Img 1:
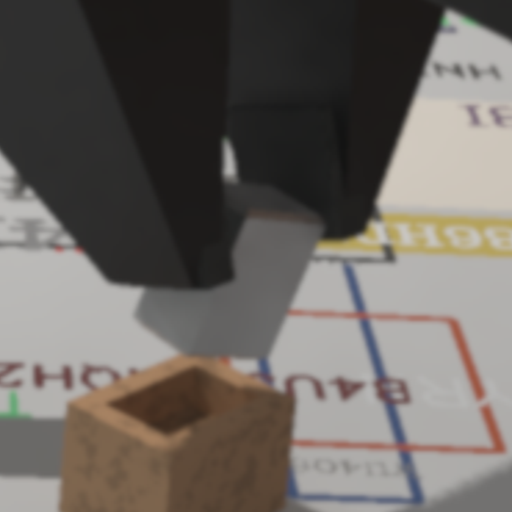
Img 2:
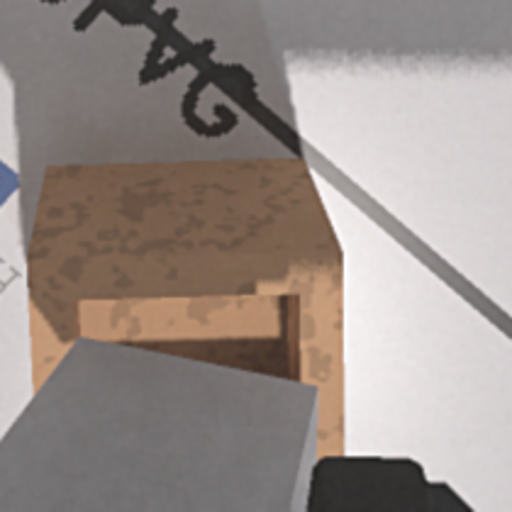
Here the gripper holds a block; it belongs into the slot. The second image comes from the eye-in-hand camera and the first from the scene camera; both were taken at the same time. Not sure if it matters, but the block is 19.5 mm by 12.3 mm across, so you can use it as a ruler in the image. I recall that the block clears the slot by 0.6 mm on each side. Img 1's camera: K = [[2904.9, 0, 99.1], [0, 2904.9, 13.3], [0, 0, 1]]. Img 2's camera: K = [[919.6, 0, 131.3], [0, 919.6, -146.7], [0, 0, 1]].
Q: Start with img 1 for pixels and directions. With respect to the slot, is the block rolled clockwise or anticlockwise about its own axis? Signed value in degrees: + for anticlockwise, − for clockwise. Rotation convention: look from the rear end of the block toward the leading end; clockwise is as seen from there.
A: -2.6
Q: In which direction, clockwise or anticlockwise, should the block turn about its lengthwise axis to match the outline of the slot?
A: Anticlockwise
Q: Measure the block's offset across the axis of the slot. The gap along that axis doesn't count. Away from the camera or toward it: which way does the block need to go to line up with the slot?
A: away
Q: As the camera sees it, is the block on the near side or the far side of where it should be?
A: the near side
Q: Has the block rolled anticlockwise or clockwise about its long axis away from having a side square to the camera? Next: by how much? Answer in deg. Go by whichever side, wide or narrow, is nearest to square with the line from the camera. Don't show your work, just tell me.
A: 35.6° clockwise
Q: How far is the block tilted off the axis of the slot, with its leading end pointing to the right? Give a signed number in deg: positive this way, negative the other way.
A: -17.2
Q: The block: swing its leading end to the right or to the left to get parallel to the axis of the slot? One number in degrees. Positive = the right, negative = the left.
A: 17.2
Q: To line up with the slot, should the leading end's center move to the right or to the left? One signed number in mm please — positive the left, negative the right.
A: 1.7
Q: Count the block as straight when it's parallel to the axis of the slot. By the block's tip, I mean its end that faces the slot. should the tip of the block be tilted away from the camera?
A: yes
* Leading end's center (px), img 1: [199, 342]
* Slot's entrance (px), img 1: [182, 400]
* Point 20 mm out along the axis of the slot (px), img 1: [193, 281]
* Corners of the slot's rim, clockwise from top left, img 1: [103, 403], [195, 364], [260, 396], [169, 437]
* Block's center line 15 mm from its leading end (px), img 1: [236, 253]
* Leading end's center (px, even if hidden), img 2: [194, 430]
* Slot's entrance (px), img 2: [187, 366]
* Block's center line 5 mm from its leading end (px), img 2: [178, 469]
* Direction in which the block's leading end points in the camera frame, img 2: [0.32, 0.01, 0.95]
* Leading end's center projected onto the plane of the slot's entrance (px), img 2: [187, 344]
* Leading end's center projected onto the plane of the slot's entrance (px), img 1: [193, 405]
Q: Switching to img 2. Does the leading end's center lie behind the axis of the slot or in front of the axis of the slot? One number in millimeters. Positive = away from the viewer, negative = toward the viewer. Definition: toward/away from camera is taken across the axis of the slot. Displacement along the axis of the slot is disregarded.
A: -2.2
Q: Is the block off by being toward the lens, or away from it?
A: Toward the lens, 2.2 mm.
